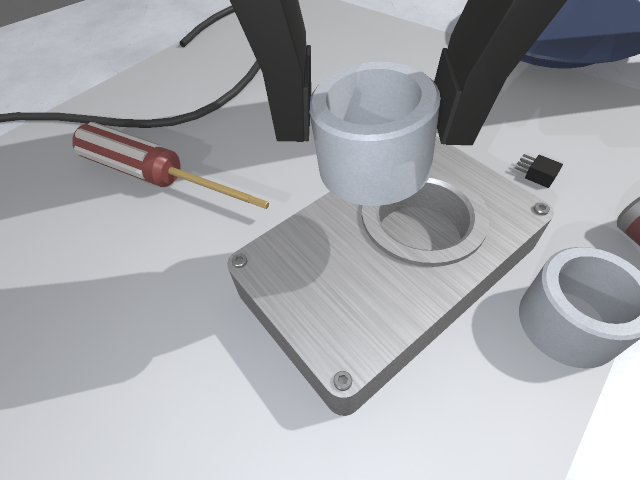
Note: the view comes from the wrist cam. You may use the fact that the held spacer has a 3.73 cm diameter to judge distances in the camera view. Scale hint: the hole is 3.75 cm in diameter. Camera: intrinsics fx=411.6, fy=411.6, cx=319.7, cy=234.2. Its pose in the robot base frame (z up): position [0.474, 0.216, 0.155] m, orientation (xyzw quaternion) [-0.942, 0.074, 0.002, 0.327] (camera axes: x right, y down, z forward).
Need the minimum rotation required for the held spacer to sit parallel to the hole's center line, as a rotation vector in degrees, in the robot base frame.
[0, 4, 0]
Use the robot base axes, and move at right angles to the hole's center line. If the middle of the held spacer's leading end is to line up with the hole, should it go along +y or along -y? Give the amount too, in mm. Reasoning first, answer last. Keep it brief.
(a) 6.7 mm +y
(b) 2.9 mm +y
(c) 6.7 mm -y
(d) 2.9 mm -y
Move right ≈ 20.5 mm, along [0.93, -0.36, 0.00]
Move to the far side ≈ 15.1 mm, along [0.36, 0.93, 0.00]
y: 20.5 × -0.36 + 15.1 × 0.93 = 6.7 mm
=> a
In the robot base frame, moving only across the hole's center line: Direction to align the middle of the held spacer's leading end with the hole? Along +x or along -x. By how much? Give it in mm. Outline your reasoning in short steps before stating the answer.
Move right ≈ 20.5 mm, along [0.93, -0.36, 0.00]
Move to the far side ≈ 15.1 mm, along [0.36, 0.93, 0.00]
x: 20.5 × 0.93 + 15.1 × 0.36 = 24.5 mm
=> +x, 24.5 mm
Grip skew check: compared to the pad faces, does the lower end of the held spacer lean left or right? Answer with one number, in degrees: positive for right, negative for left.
8
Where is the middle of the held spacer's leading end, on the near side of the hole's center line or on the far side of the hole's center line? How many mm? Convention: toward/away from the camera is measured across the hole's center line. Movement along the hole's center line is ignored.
near side, 15.1 mm
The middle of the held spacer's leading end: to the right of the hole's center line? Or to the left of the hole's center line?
left
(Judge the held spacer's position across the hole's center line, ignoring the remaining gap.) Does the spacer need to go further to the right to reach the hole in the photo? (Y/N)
Y
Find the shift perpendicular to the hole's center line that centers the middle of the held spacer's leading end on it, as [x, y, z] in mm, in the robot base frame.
[24.6, 6.7, 0.0]
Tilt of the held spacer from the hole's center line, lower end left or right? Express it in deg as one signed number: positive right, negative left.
4
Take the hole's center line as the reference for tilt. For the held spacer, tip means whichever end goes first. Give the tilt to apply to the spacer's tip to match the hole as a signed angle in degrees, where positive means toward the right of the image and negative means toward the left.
-4°
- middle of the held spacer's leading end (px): (374, 164)
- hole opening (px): (424, 211)
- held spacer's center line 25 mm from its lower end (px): (373, 99)
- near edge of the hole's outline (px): (420, 246)
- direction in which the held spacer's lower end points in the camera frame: [0.12, 0.61, 0.78]
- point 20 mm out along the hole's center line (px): (432, 176)
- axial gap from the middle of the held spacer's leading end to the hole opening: 36.6 mm
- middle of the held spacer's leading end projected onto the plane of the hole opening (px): (369, 231)
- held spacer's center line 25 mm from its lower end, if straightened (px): (379, 98)
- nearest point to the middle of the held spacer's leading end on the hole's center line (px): (440, 141)
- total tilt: 4°
